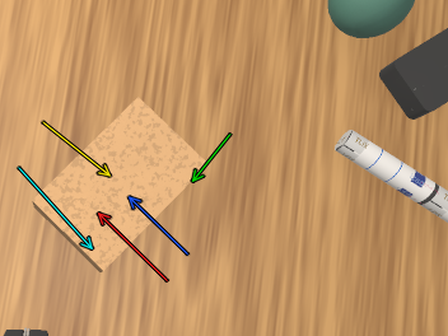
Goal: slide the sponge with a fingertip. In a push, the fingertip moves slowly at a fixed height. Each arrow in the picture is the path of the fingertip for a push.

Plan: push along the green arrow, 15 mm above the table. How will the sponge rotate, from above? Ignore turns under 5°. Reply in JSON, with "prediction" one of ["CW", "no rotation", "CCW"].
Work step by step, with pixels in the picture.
The push goes from (230, 134) to (193, 180).
In the picture, it goes mostly down.
The center of mass is at (118, 186).
The push's line passes right of the center of mass.
Pushing down, right of the center of mass, turns it clockwise.
Answer: {"prediction": "CW"}
